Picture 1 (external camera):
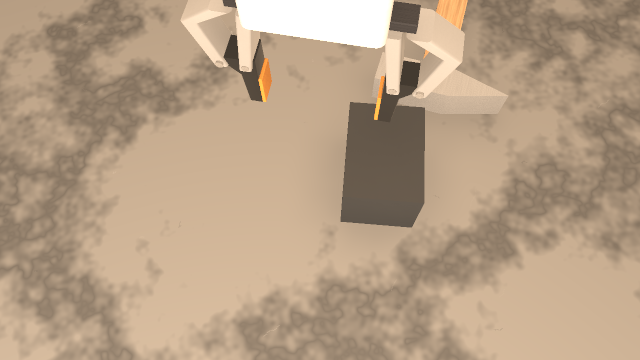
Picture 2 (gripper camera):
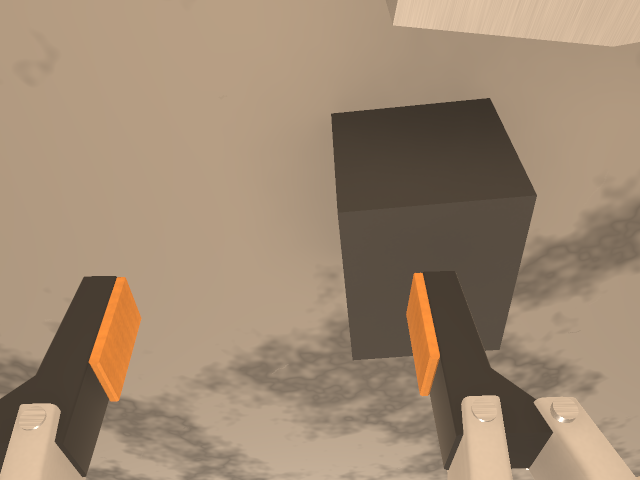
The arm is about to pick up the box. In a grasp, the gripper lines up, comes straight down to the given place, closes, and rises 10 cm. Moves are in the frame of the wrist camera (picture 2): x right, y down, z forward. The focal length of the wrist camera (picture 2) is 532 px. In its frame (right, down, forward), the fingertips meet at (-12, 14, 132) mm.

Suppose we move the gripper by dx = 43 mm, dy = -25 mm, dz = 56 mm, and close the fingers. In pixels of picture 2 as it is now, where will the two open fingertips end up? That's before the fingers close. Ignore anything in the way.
(310, 210) and (503, 207)

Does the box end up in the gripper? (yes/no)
yes

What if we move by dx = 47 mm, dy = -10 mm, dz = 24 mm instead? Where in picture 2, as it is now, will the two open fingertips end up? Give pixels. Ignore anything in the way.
(323, 255) and (555, 251)

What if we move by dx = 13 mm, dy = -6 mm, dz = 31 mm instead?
(212, 268) and (435, 265)
